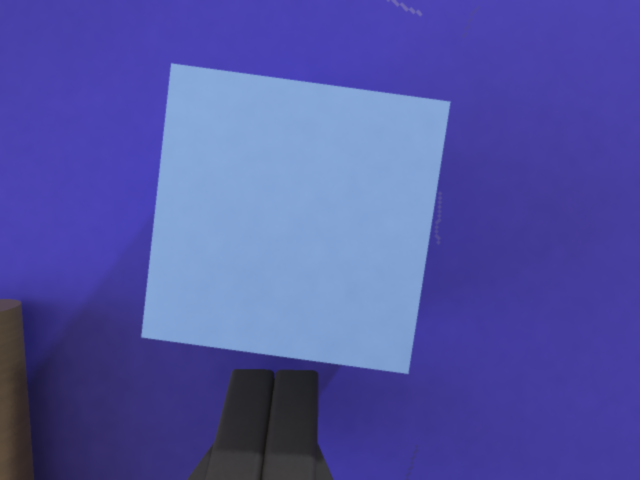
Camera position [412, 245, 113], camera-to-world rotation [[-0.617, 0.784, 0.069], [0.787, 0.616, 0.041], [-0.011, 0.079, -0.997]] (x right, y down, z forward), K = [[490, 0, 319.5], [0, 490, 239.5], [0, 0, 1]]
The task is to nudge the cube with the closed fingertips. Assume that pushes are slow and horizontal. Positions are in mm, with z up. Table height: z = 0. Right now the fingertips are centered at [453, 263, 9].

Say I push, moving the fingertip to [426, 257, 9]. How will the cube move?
It slides, and turns counterclockwise by about 10° (seen from above).

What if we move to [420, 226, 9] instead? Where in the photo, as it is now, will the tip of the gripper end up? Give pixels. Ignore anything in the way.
[234, 173]
